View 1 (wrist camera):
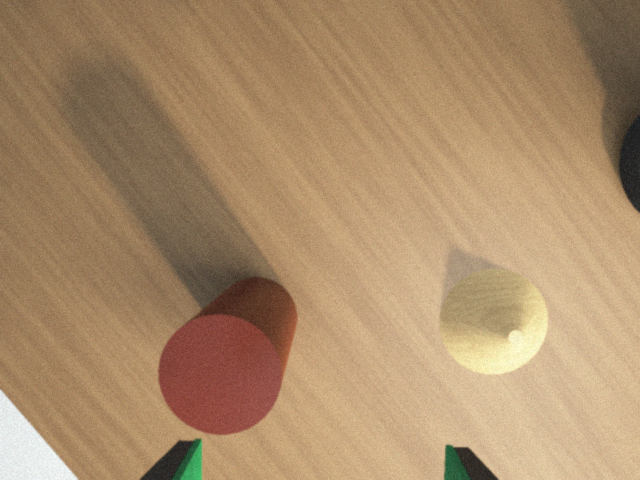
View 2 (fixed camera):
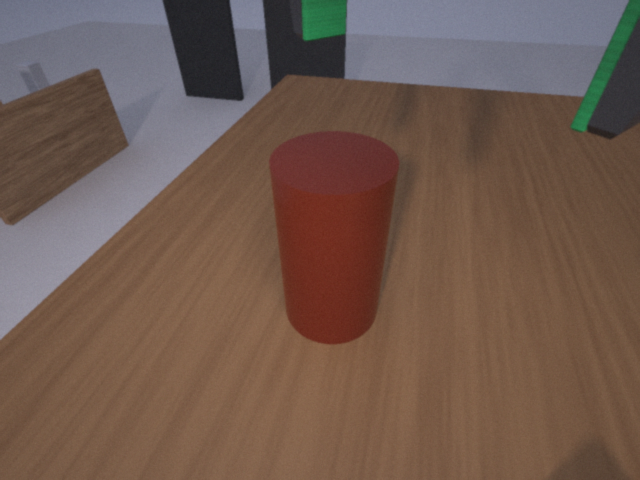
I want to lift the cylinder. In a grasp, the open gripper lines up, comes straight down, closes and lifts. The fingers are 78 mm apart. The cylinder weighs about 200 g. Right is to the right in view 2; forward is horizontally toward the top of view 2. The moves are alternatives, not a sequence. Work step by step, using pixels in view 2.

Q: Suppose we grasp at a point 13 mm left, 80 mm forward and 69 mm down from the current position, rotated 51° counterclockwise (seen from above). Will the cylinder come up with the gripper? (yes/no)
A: Open fingertips: [272, 159] and [417, 163]
Their height above the table: 74 mm
Way in: clear.
Between the pads: nothing. They close 4 mm to the side of it.
Answer: no

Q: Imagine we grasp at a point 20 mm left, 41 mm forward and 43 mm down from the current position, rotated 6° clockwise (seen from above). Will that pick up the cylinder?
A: Open fingertips: [290, 118] and [393, 197]
Their height above the table: 100 mm
Way in: clear.
Between the pads: nothing. They close 4 mm short of it.
Answer: No

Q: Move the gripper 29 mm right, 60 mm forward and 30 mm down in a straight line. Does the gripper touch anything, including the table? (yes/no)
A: Path of the gripper's tip: [422, 67] to [446, 101]
Height above the table: 143 mm to 113 mm
Nothing is in the way.
Answer: no

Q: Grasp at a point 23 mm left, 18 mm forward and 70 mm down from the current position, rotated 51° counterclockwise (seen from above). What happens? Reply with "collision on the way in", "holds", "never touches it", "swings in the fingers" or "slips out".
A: Open fingertips: [233, 234] and [423, 240]
Their height above the table: 73 mm
Way in: clear.
The fingers overlap it by 23 mm from their tips.
They meet a corner or a slope.
That's too steep for friction to hold.
Answer: slips out

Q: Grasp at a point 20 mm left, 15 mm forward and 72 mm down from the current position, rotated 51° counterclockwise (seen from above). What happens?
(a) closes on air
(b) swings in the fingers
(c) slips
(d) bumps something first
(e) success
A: Open fingertips: [239, 242] and [430, 249]
Their height above the table: 71 mm
Way in: clear.
The fingers overlap it by 25 mm from their tips.
They meet a corner or a slope.
That's too steep for friction to hold.
Answer: c

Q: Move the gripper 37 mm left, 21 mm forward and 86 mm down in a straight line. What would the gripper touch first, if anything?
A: Path of the gripper's tip: [422, 67] to [294, 261]
Height above the table: 143 mm to 57 mm
After 54 mm, a finger hits the cylinder at [269, 160].
Answer: The cylinder

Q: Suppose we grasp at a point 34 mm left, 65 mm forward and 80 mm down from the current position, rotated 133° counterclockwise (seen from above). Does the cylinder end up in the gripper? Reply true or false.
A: Open fingertips: [285, 241] and [319, 158]
Their height above the table: 63 mm
Way in: a finger hits the cylinder at [296, 180].
Answer: false

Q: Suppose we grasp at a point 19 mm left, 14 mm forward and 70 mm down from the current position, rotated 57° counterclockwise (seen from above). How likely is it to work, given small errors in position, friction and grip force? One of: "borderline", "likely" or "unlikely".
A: Open fingertips: [239, 248] and [433, 241]
Their height above the table: 73 mm
Way in: clear.
The fingers overlap it by 23 mm from their tips.
They meet a corner or a slope.
That's too steep for friction to hold.
Answer: unlikely
